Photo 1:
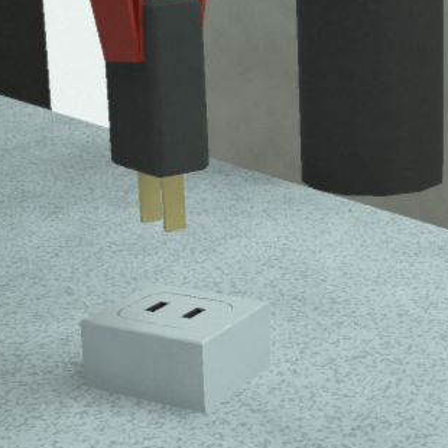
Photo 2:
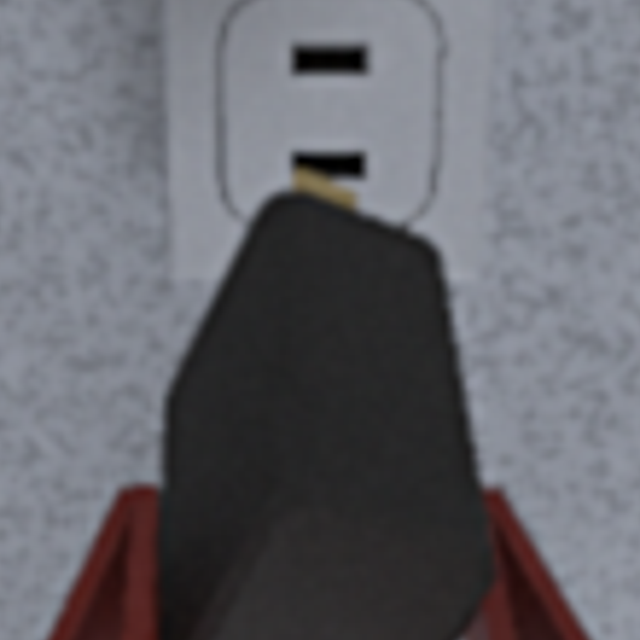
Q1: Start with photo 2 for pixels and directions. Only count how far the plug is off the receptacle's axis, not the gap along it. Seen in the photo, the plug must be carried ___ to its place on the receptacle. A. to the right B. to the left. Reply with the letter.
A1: A
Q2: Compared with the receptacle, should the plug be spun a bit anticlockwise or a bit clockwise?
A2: anticlockwise
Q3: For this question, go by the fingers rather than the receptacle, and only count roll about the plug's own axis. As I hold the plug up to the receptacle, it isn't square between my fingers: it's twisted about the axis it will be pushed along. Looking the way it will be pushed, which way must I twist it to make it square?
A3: Counterclockwise
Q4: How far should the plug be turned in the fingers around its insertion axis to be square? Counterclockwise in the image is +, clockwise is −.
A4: 23.5°
